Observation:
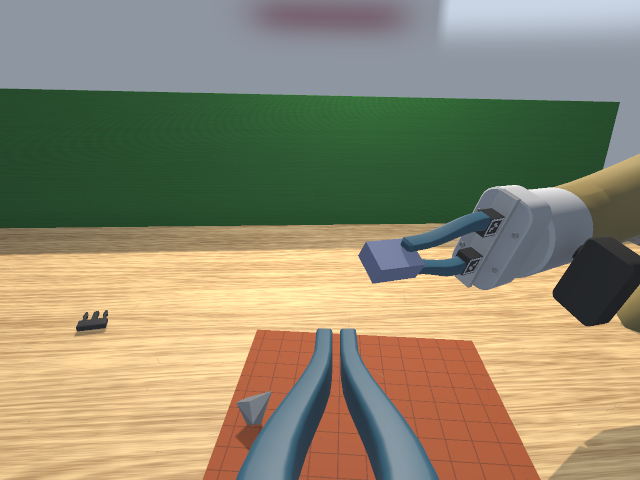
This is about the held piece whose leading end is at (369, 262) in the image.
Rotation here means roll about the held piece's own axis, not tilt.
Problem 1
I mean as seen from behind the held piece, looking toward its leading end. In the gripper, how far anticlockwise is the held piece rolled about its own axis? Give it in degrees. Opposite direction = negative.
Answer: +13
